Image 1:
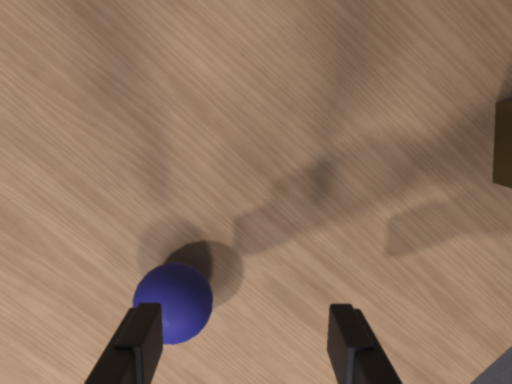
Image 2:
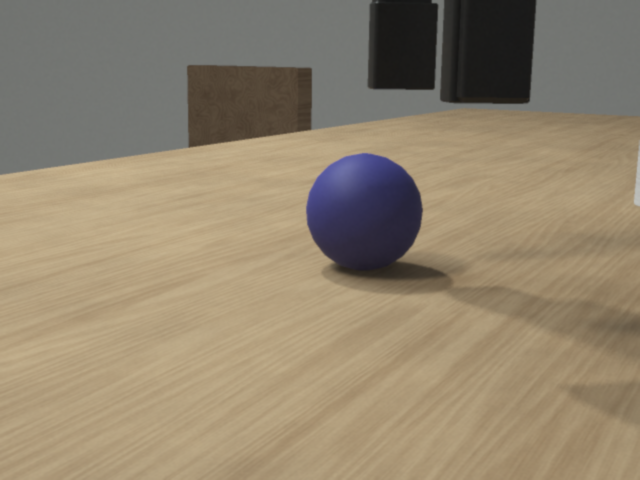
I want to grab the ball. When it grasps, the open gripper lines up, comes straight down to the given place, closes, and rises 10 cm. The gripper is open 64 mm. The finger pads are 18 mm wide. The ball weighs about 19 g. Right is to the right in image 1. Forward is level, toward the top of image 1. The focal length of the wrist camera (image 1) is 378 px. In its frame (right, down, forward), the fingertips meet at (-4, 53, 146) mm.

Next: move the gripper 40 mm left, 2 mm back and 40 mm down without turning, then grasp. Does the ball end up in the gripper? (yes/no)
yes

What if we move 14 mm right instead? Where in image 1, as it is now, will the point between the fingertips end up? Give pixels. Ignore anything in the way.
(282, 326)

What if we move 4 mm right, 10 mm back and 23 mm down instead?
(255, 318)

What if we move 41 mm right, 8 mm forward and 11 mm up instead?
(361, 322)
